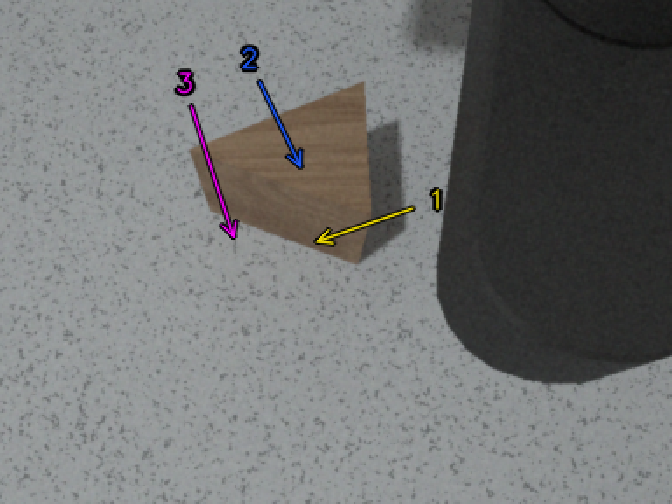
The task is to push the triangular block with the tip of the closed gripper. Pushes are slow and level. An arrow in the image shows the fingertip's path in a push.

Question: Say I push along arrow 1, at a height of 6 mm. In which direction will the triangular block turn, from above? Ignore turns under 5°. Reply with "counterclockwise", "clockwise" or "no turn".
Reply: clockwise
